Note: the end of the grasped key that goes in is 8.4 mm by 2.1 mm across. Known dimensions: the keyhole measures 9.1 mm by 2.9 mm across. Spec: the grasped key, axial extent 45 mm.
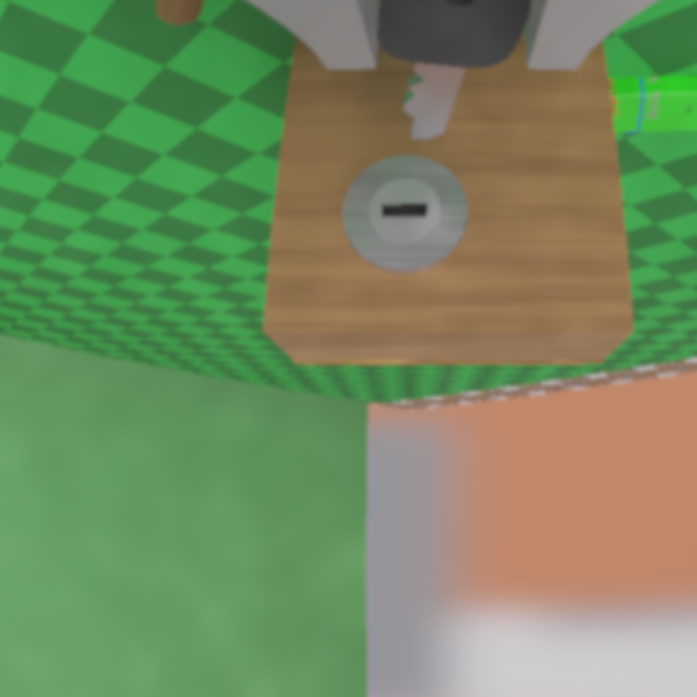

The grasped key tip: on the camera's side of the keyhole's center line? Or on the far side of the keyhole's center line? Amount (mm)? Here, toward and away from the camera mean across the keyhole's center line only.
far side, 8.4 mm
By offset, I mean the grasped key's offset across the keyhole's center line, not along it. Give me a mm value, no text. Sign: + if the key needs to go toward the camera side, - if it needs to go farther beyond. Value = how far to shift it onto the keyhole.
8.4
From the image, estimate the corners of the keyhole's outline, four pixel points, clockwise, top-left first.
(382, 204), (427, 203), (427, 217), (381, 217)
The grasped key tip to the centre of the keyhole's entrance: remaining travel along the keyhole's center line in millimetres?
14.9 mm
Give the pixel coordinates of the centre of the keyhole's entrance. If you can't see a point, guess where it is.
(404, 210)
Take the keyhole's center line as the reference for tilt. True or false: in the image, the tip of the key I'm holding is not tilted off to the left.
False
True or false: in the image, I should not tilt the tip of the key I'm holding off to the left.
True
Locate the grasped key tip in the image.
(418, 134)
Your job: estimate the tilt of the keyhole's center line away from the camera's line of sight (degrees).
24.3°
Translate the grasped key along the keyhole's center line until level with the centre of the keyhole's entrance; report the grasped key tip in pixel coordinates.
(421, 170)
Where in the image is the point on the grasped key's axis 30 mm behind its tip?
(446, 35)
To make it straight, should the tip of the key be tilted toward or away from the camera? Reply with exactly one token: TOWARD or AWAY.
TOWARD
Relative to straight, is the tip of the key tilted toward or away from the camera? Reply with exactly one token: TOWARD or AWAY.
AWAY
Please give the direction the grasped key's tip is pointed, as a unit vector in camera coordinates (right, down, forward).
[-0.19, 0.29, 0.94]
